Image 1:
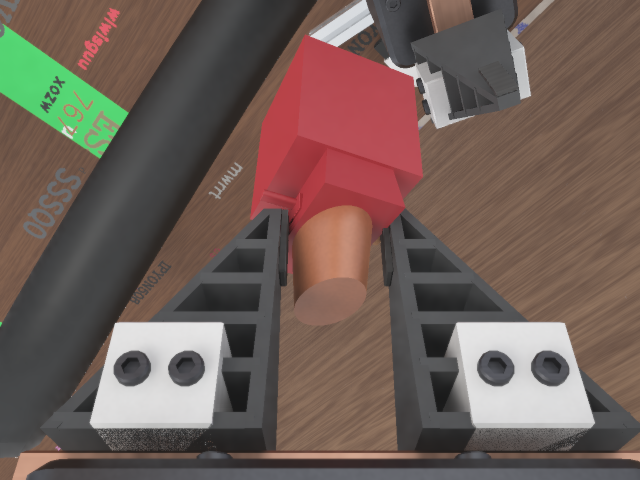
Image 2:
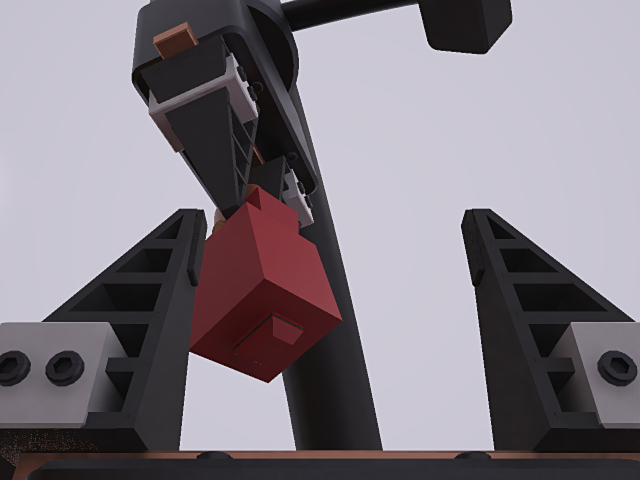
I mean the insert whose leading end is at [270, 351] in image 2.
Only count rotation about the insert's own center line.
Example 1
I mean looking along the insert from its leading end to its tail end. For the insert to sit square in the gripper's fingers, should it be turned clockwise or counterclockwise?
Clockwise
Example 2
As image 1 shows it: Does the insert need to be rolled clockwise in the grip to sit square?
No
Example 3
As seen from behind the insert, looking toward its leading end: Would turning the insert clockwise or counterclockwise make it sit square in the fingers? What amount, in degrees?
Counterclockwise, 24°
